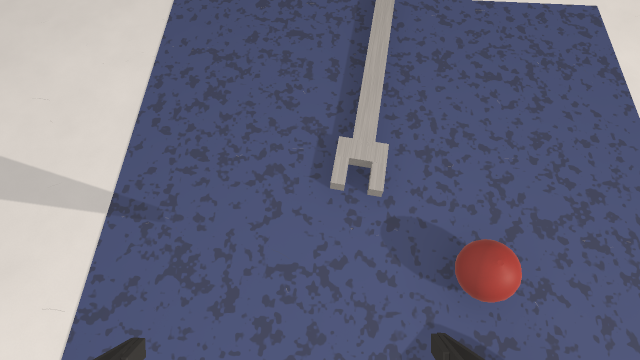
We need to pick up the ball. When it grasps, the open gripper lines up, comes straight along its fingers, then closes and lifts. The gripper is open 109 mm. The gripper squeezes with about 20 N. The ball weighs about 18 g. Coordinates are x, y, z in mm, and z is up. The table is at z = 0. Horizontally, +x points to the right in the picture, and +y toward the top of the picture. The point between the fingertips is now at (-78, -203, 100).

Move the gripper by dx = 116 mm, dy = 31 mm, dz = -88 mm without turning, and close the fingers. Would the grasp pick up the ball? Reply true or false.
false

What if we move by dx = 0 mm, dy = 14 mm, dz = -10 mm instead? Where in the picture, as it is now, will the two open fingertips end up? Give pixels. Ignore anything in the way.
(161, 311) and (420, 307)

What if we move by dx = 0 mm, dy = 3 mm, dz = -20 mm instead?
(166, 342) and (417, 338)

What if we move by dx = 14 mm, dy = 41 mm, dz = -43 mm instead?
(221, 266) and (425, 263)

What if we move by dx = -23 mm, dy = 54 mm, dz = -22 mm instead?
(138, 231) and (359, 228)
